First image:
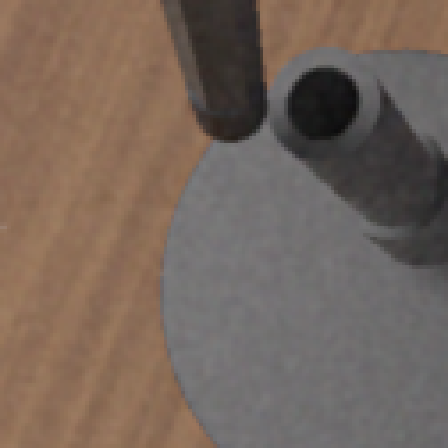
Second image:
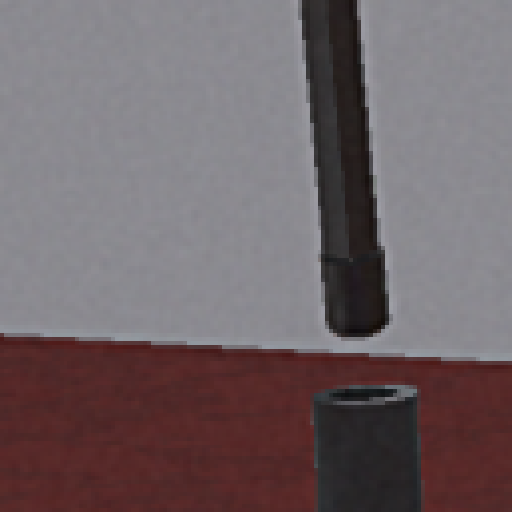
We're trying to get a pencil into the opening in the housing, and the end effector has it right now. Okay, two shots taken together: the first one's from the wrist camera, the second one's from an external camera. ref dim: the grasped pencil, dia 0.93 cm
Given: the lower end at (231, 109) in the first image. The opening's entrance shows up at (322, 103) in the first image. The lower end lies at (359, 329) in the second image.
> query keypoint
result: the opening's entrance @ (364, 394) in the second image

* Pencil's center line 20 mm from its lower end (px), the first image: (220, 55)
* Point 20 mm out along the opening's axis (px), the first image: (279, 53)
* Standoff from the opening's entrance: 7.8 mm
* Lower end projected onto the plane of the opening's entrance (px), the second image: (361, 381)
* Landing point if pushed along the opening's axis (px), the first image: (250, 125)

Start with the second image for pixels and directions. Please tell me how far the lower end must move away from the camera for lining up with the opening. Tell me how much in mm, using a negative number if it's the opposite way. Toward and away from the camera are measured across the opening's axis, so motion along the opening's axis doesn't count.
-10.2

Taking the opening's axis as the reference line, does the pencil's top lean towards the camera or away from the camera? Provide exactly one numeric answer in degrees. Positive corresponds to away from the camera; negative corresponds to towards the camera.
-15

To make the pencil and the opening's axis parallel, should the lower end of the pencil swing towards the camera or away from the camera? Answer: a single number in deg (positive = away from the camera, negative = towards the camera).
-15

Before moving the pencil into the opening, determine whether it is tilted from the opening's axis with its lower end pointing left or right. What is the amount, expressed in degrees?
2 deg right

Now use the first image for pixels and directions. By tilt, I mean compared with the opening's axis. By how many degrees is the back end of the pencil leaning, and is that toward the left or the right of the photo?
15°, toward the right.

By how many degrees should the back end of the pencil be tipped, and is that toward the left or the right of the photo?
15°, toward the left.
